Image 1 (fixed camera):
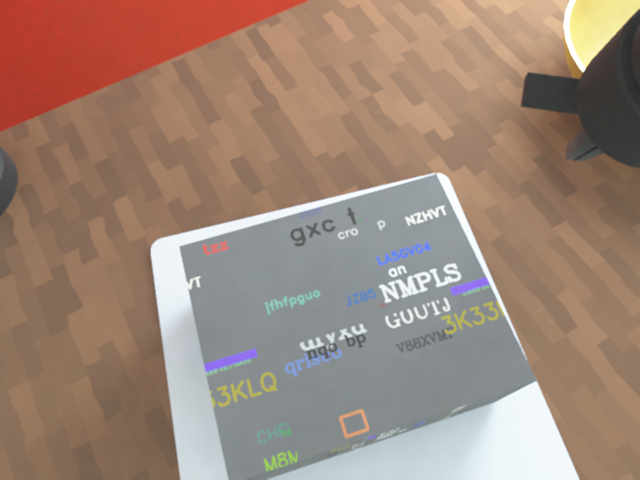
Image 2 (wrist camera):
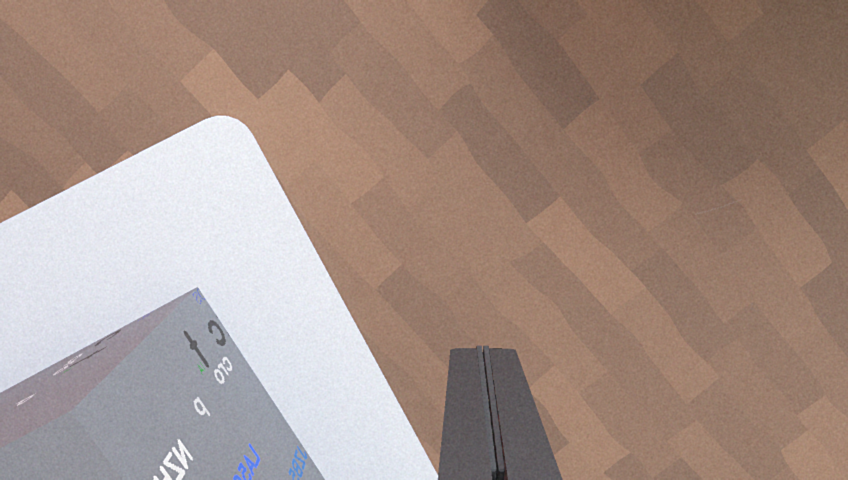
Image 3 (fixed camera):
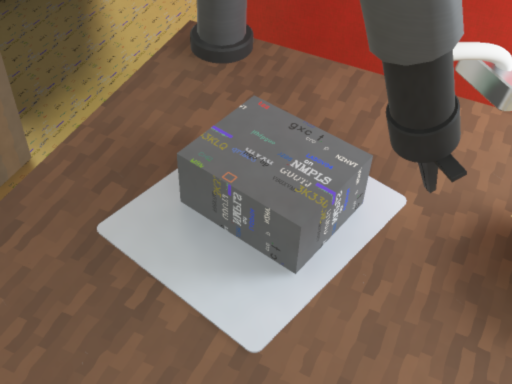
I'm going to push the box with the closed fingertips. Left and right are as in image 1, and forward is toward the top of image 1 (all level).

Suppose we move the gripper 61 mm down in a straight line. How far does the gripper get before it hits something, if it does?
All the way
